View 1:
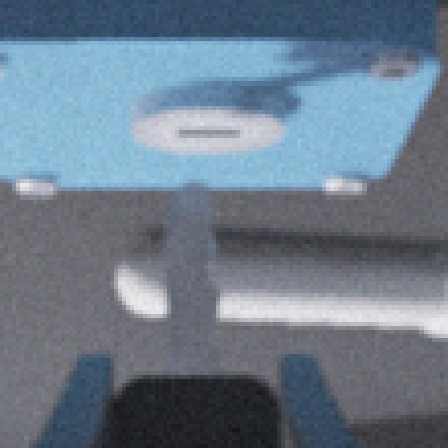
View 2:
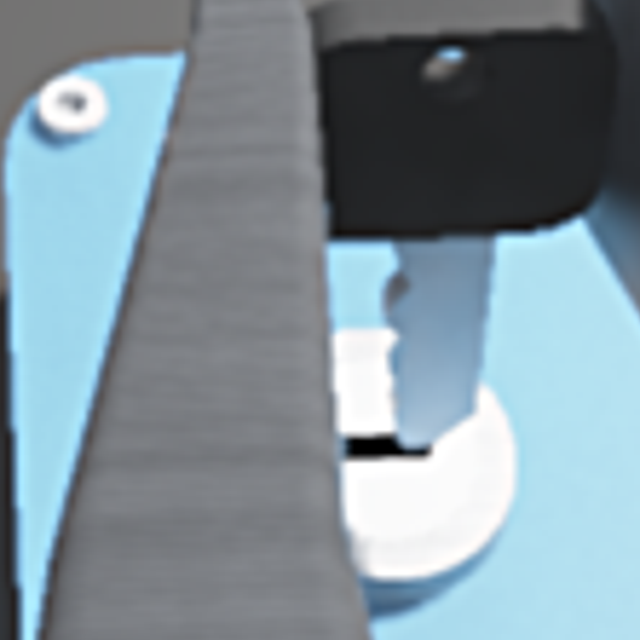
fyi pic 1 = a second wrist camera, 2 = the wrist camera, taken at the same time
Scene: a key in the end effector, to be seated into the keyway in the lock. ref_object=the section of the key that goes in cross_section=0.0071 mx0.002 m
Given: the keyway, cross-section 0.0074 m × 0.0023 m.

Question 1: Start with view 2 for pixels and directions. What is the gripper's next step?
Move the key 0.0023 m to the left and 0.0029 m away from the viewer. Then slide it straight in.
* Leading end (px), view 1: (195, 184)
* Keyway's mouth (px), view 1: (208, 132)
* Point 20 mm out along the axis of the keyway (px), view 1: (209, 299)
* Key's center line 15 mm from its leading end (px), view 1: (195, 313)
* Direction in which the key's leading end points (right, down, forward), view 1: [0.00, -0.98, 0.17]
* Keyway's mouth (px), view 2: (380, 447)
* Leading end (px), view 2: (417, 431)
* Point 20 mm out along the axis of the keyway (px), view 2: (394, 265)
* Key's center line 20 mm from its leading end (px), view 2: (434, 240)
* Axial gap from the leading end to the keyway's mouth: 0.0072 m
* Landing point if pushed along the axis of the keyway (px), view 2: (411, 492)
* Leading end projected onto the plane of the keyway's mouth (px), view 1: (195, 124)
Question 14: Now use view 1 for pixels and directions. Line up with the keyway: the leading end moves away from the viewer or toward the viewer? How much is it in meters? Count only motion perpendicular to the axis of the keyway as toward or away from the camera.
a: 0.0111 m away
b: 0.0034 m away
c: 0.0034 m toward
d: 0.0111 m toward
b
